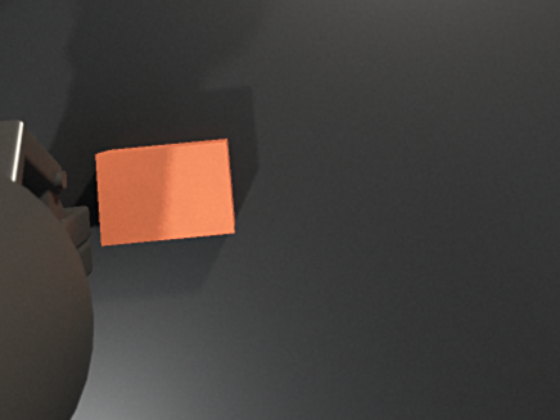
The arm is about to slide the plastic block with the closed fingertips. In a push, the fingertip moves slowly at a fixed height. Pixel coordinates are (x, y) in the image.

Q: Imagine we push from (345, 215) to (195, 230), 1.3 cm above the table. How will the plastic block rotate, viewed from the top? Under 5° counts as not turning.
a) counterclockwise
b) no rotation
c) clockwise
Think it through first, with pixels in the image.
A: In the image, it goes mostly left.
The center of mass is at (168, 189).
The push's line passes below the center of mass.
Pushing left, below the center of mass, turns it clockwise.
Answer: c
